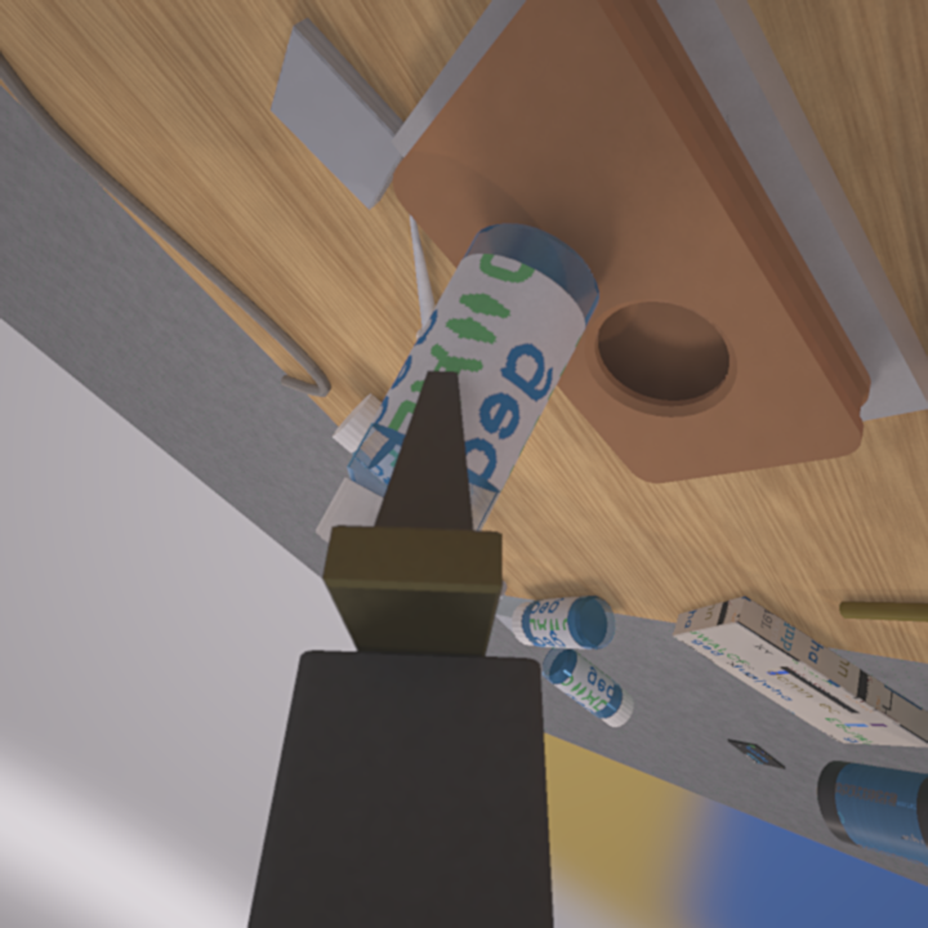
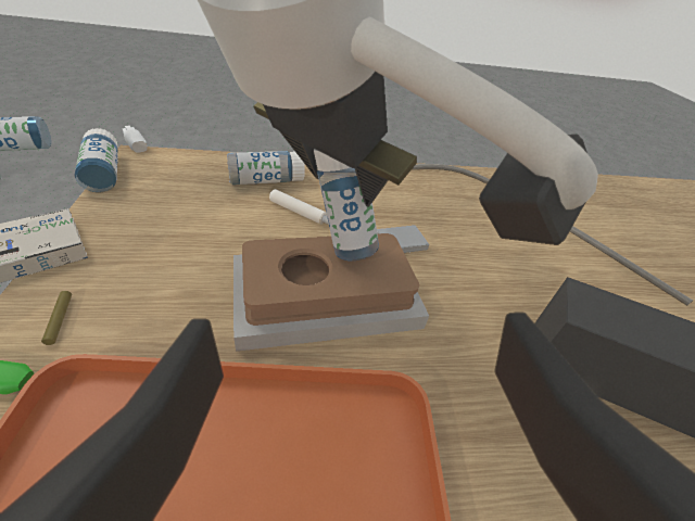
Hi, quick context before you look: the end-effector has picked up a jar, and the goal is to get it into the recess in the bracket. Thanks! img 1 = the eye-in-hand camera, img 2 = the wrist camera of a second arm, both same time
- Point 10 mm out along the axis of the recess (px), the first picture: [642, 391]
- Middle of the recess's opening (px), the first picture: [655, 363]
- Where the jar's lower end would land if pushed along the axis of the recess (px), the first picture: [548, 253]
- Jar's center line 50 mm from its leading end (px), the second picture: [343, 180]
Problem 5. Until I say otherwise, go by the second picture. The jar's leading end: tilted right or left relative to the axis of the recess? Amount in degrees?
Right, 17°
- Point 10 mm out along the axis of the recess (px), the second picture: [306, 254]
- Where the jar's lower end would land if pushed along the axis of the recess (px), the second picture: [356, 257]
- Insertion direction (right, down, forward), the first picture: [0.47, -0.74, 0.48]
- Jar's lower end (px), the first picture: [538, 266]
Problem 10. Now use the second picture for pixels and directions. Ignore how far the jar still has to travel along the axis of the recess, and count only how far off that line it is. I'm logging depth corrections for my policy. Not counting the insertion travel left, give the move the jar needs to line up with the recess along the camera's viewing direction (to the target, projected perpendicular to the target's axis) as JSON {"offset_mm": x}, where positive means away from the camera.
{"offset_mm": -14.6}
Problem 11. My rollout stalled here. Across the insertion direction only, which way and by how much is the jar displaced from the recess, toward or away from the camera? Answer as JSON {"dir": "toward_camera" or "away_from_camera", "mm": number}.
{"dir": "away_from_camera", "mm": 14.6}
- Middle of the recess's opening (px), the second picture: [305, 265]
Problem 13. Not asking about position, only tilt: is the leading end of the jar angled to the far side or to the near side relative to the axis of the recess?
Near side
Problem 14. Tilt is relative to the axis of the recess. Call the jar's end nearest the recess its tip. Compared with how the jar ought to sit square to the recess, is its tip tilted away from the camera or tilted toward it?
Toward it
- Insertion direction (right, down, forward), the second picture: [-0.11, 0.74, 0.66]
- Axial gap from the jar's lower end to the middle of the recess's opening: 5.2 mm
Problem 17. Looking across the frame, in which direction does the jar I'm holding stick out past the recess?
To the right.
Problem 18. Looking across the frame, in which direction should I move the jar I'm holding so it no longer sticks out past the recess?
To the left.
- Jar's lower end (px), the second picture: [357, 251]
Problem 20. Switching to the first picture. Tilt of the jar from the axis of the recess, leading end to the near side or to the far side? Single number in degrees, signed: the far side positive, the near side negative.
-22
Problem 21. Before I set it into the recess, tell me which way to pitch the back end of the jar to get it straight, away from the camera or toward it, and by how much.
Toward the camera by 22°
